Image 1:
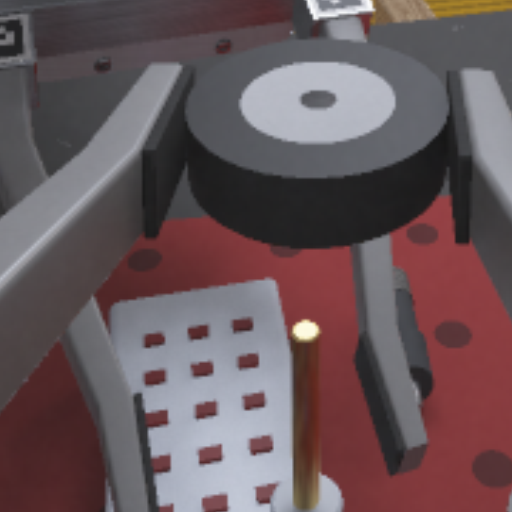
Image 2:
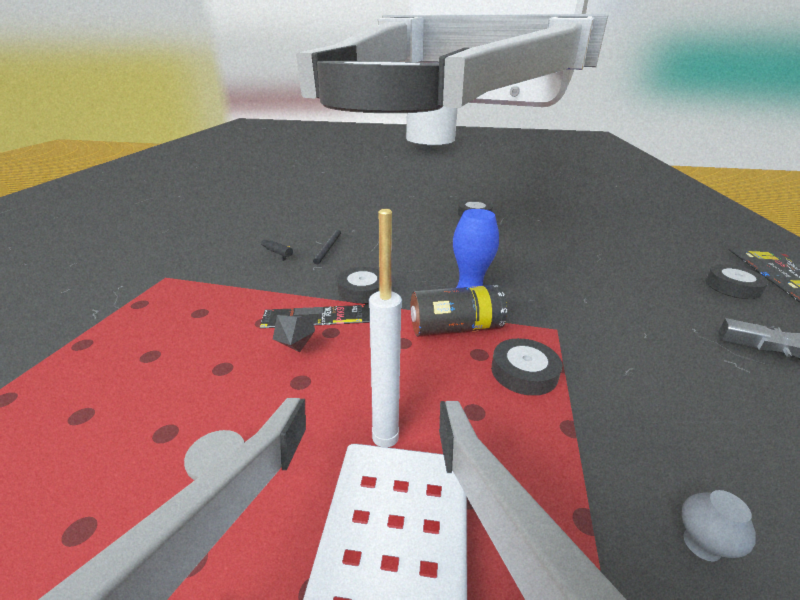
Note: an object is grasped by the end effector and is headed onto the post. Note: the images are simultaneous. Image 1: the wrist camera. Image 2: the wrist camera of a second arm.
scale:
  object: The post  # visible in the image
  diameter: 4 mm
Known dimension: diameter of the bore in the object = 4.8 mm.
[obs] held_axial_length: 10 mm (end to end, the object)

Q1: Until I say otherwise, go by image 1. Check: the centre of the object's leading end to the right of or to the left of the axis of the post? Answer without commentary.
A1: right
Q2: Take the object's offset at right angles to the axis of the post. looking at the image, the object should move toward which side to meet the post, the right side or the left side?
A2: the left side
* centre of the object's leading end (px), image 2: (382, 105)
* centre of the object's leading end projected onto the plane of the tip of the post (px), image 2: (383, 206)
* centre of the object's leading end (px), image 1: (318, 167)
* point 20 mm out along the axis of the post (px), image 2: (385, 140)
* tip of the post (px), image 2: (385, 210)
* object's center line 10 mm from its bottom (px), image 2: (382, 63)
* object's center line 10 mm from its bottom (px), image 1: (318, 99)
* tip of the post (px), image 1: (305, 330)
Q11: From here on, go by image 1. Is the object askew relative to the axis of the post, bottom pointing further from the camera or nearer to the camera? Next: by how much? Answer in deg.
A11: 0 degrees
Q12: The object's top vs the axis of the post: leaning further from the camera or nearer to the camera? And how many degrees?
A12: 0 degrees
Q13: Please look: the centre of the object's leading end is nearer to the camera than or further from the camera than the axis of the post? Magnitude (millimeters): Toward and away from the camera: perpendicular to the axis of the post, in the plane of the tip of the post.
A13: nearer, 3.1 mm
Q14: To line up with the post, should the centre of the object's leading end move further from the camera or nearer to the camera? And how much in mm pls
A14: further, 3.1 mm
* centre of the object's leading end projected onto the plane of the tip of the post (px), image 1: (318, 346)
